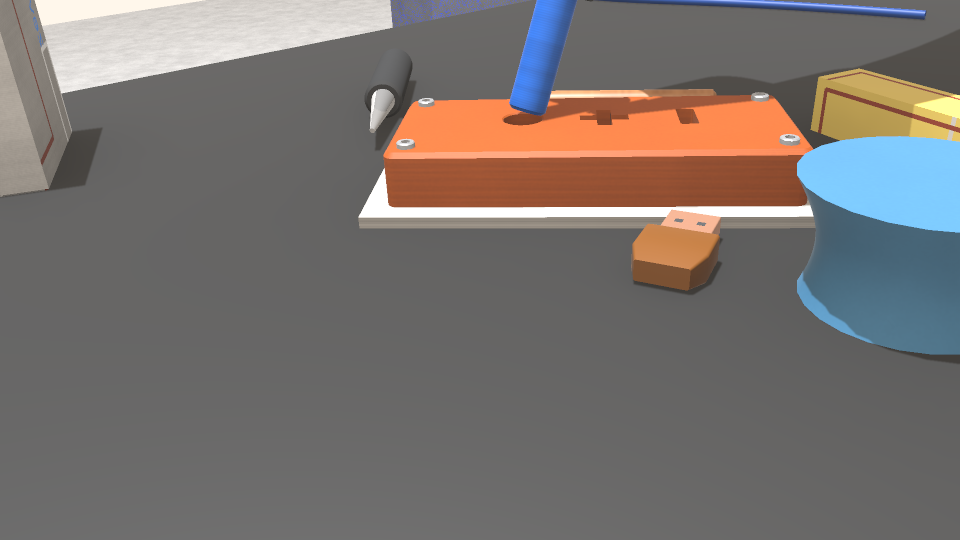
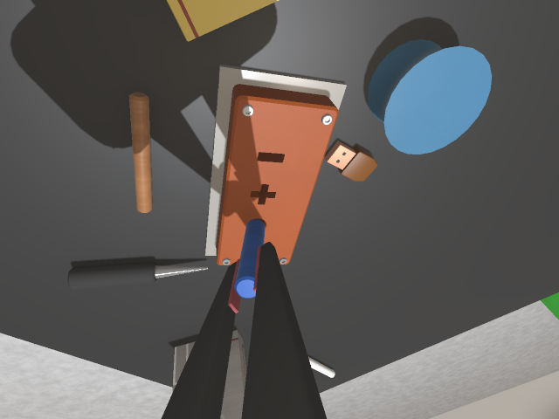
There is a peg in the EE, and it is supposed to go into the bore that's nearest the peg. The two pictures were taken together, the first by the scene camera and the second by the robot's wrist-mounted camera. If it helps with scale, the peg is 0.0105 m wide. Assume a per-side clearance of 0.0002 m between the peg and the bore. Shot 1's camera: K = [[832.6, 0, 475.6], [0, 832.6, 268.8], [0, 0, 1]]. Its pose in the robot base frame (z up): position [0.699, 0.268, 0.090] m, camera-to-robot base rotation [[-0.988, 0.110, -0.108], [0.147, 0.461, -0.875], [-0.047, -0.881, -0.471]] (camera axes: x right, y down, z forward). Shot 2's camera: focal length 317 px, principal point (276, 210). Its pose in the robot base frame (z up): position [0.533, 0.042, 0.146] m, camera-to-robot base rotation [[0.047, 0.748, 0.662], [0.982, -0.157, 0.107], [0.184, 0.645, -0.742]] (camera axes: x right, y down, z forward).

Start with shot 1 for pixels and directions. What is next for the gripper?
Tilt the peg's rear end 16.8° to the left and 13.0° toward the viewer, pivoting on its tip. Move the peg 1.0 mm to the left and 0.8 mm toward the viewer. Then guide it straight in.
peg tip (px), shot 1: (526, 111)
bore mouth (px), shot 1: (522, 118)
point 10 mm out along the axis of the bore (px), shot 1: (521, 82)
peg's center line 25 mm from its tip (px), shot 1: (551, 20)
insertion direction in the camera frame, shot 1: [0.05, 0.88, 0.47]
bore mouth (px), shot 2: (256, 226)
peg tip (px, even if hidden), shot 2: (255, 226)
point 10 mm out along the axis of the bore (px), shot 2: (259, 238)
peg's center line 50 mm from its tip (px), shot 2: (248, 279)
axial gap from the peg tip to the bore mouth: 1.7 mm
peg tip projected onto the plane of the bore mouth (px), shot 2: (255, 224)
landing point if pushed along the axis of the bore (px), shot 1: (526, 117)

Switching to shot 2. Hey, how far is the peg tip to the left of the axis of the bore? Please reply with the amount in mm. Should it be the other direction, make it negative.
0.5

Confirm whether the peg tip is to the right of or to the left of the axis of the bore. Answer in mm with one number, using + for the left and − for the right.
0.5
